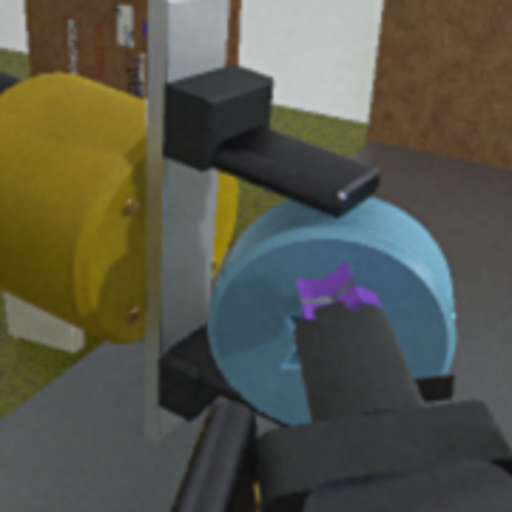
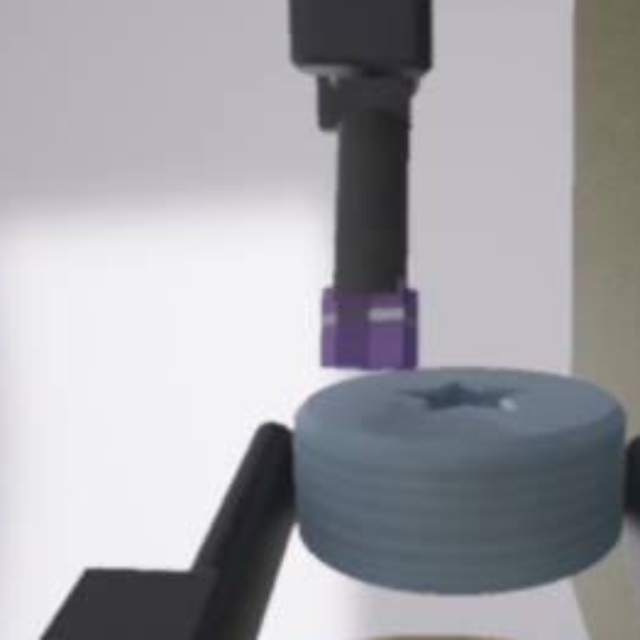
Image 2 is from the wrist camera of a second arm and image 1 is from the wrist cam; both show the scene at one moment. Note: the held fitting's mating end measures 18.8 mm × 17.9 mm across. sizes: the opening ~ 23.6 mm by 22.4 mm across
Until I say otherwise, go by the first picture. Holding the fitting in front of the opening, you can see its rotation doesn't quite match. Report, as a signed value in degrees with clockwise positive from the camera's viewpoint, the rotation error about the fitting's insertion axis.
-4 degrees
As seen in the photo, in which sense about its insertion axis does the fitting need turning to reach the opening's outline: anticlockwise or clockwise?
clockwise
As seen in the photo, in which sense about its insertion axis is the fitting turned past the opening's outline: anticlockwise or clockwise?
anticlockwise
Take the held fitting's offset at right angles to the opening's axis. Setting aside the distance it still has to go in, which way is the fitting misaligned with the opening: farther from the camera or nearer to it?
Nearer
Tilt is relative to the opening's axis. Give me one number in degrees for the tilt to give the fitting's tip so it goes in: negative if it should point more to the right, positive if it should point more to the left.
-15°
